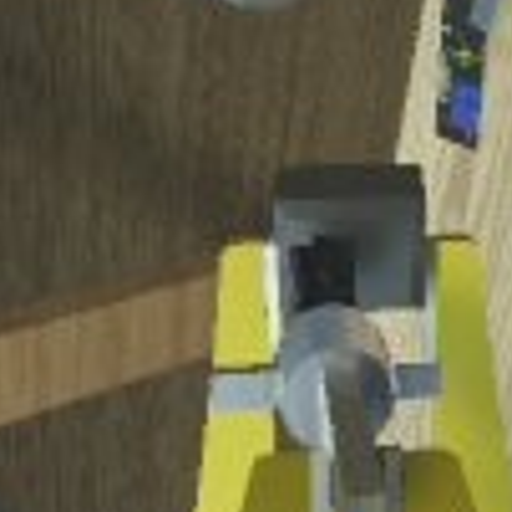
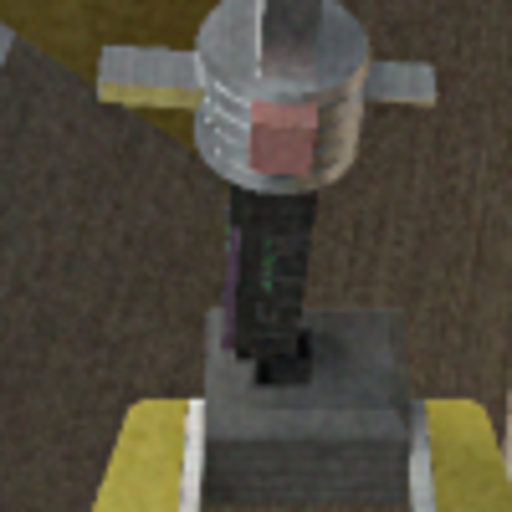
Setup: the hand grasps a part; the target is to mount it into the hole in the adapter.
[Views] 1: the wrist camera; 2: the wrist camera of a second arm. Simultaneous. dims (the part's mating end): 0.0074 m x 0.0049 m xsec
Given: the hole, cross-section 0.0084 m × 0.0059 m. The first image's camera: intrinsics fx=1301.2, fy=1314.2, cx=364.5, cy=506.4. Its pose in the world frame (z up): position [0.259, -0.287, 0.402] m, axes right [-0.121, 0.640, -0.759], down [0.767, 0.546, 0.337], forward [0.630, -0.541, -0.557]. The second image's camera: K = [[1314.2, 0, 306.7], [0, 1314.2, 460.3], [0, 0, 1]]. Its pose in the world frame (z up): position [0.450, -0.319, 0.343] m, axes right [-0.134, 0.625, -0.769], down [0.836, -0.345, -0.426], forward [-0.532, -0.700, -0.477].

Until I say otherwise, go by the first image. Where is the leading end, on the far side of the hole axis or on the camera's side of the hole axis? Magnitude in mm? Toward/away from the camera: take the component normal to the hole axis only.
Far side, 0.1 mm
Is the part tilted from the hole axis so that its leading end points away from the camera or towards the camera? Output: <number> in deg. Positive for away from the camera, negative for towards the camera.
2
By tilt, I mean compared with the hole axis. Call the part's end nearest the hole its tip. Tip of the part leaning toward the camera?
No
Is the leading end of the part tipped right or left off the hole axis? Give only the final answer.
Left
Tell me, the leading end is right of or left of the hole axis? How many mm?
Left, 3.0 mm
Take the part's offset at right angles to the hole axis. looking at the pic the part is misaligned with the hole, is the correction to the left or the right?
to the right
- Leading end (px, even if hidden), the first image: (314, 271)
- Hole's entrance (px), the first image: (333, 262)
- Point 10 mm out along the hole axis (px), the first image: (333, 291)
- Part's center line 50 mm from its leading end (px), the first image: (347, 441)
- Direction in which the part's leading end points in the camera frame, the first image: [-0.11, -0.57, 0.82]
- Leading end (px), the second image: (256, 339)
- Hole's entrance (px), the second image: (283, 356)
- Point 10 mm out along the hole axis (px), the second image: (282, 298)
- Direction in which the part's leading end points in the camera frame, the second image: [-0.10, 0.60, 0.79]
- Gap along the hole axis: 3.1 mm
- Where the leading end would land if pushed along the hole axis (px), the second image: (257, 356)
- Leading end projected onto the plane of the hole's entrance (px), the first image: (314, 262)
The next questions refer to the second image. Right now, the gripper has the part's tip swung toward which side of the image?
Left
